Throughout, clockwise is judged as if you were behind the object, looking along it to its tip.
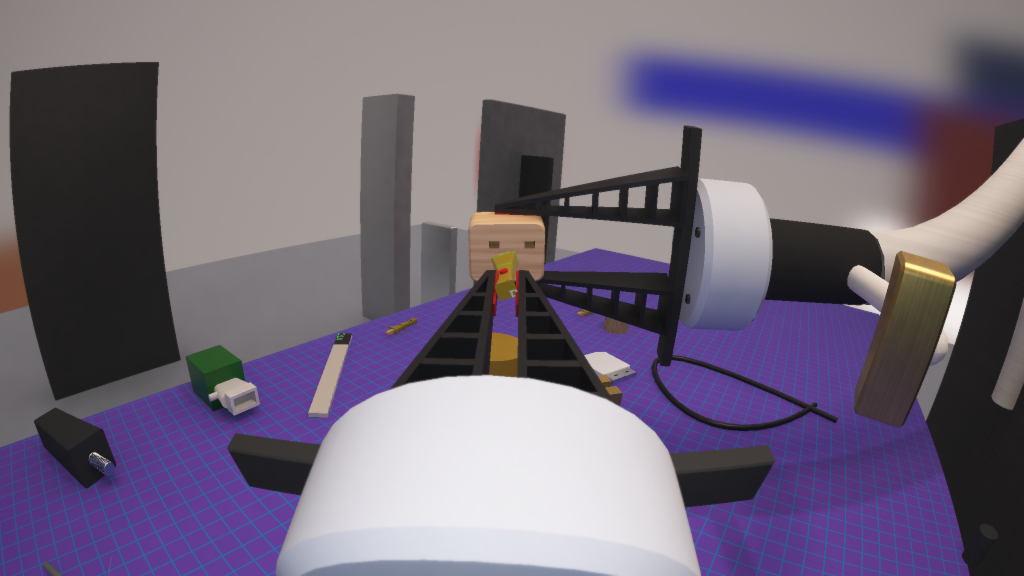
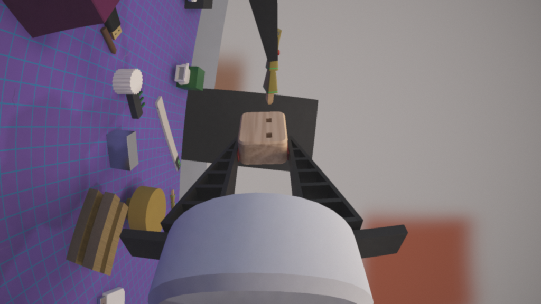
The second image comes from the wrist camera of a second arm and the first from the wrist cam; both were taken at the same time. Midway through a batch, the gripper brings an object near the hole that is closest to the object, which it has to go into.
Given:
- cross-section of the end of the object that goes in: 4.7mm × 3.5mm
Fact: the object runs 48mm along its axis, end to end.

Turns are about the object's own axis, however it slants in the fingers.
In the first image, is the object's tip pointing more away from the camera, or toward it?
Away

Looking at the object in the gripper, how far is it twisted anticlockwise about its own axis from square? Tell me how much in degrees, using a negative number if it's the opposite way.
17

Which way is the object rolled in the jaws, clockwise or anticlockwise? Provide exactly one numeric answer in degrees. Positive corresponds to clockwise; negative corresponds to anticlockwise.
-17
